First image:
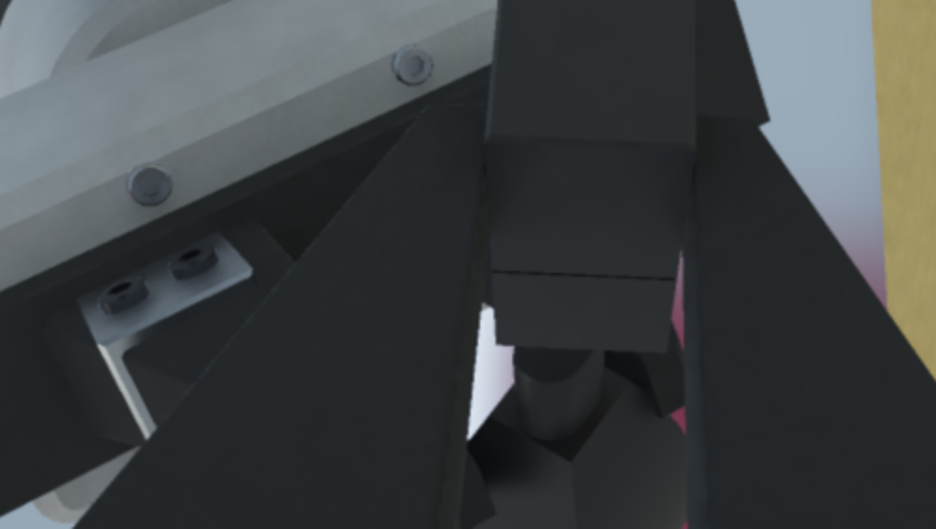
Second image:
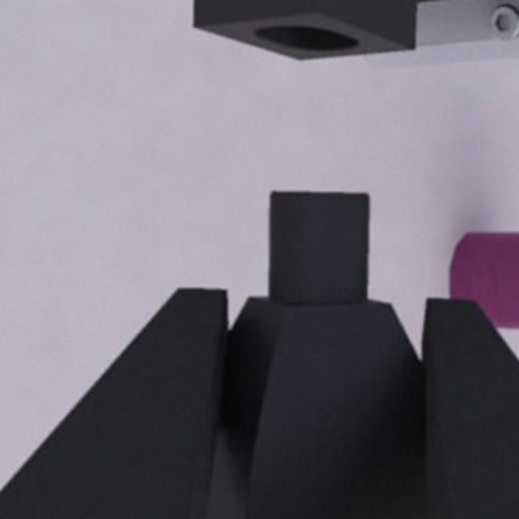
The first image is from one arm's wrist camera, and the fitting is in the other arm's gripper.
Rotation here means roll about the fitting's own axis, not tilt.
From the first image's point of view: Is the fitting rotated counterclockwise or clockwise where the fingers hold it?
counterclockwise
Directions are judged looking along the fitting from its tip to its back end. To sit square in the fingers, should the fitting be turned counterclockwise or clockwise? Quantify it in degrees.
clockwise, 25°
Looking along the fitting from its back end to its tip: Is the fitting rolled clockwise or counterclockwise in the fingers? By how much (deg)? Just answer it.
clockwise, 25°
